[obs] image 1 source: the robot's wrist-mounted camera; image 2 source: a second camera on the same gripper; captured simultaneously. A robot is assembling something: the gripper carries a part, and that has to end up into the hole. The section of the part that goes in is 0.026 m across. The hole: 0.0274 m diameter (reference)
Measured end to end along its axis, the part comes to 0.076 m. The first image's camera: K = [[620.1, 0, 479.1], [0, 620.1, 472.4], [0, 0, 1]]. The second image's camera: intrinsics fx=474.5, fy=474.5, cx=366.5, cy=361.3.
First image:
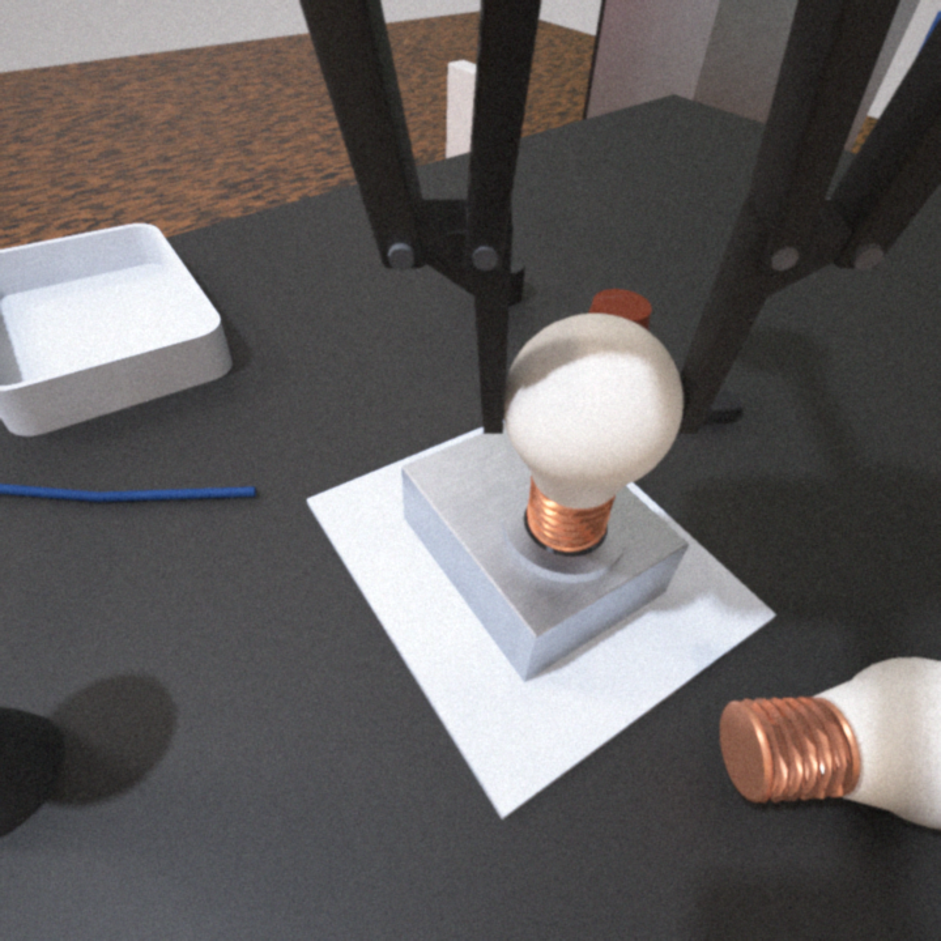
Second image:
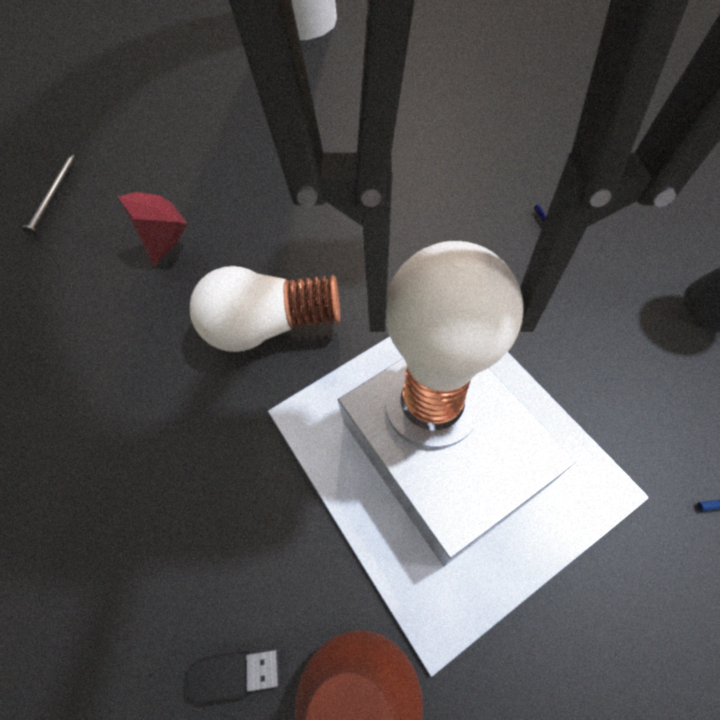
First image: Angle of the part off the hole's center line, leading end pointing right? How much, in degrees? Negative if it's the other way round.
1
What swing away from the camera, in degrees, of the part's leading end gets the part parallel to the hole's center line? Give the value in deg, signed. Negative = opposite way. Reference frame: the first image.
-8
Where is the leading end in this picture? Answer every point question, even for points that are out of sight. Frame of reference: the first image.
(566, 518)
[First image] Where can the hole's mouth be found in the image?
(565, 522)
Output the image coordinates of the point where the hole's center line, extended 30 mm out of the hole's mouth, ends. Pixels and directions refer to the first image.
(582, 456)
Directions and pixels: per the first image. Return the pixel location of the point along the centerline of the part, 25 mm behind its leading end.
(576, 472)
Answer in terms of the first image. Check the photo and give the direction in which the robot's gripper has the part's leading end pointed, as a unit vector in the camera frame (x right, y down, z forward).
[0.00, 0.59, 0.81]
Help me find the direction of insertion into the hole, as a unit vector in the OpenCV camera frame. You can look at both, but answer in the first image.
[-0.06, 0.69, 0.73]
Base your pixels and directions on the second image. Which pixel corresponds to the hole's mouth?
(432, 399)
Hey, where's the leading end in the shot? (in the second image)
(433, 398)
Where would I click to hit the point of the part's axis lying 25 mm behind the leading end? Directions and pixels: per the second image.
(440, 363)
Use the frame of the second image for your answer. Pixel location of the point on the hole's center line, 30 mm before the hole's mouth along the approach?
(437, 366)
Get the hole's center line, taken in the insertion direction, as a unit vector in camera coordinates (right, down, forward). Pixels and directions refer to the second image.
[0.06, 0.48, 0.87]
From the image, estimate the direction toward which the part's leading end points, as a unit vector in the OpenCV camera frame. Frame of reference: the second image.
[0.00, 0.59, 0.81]
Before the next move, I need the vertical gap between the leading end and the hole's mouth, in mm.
1.8
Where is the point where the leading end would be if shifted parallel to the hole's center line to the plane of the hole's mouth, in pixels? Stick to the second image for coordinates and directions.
(433, 399)
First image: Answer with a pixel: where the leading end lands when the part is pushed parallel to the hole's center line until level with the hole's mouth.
(565, 522)
